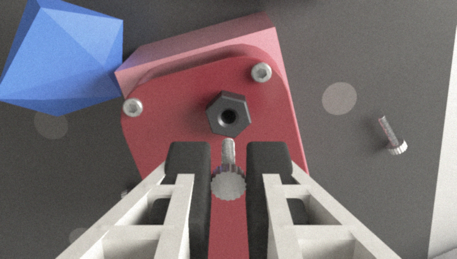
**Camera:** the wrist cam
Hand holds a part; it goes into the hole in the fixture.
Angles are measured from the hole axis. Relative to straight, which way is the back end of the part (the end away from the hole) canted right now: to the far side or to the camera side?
Far side
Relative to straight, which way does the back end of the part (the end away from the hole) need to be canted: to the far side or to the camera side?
Camera side
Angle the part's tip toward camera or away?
away
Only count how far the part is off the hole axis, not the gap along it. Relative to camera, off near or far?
Far
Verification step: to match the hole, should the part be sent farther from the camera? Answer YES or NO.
NO
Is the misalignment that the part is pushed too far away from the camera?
Yes
